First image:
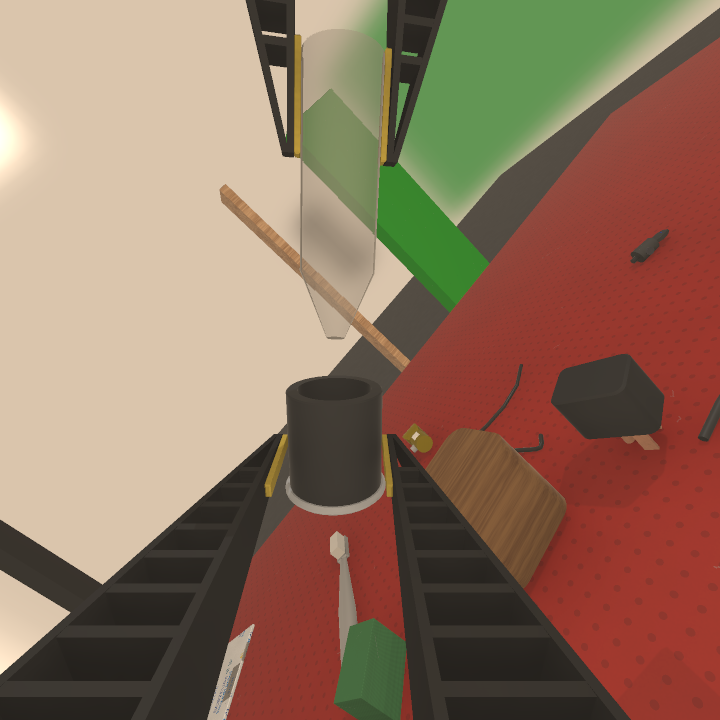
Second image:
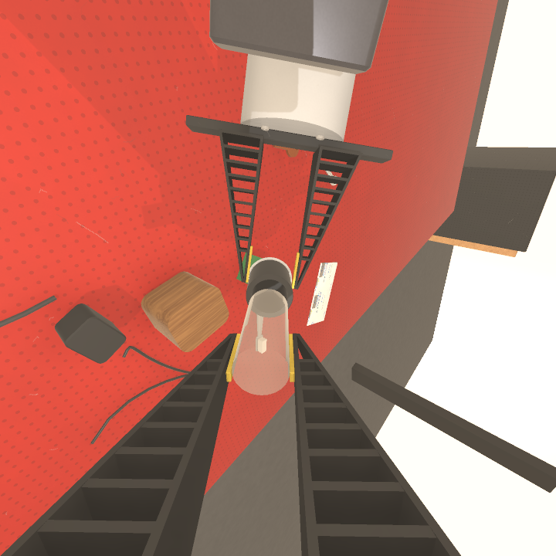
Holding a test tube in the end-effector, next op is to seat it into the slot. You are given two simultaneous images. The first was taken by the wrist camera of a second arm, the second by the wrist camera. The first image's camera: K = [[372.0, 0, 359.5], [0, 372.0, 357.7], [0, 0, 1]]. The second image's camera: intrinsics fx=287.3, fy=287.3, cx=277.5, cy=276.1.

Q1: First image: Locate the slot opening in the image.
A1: [334, 388]
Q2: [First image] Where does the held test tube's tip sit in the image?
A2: [335, 338]
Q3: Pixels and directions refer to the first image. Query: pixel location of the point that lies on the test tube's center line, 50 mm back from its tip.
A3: [340, 148]
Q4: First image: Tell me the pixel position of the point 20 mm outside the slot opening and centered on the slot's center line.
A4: [333, 327]
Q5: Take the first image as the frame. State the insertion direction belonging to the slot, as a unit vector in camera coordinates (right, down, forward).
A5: [0.00, 0.97, 0.23]
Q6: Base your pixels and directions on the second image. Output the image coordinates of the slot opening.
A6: [269, 296]
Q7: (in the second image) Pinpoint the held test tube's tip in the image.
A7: [269, 293]
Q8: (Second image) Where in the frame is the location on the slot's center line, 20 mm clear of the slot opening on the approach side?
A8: [269, 310]
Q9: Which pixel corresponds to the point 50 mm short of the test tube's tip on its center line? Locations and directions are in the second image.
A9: [264, 339]
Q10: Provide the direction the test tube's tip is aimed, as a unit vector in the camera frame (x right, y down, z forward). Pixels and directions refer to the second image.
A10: [0.02, -0.34, 0.94]
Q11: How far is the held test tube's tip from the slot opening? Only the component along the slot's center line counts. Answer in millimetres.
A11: 18.4 mm
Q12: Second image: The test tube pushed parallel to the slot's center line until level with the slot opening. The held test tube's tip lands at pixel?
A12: [269, 282]
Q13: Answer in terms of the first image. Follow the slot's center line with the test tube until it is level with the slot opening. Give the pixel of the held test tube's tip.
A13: [336, 398]
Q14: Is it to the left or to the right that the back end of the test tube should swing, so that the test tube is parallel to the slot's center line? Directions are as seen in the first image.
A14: left
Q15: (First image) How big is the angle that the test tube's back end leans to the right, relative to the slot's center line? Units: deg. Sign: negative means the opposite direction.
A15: +2
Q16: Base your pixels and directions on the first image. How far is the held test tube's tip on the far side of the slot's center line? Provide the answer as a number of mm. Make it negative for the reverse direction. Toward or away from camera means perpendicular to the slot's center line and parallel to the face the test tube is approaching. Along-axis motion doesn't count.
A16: -10.4
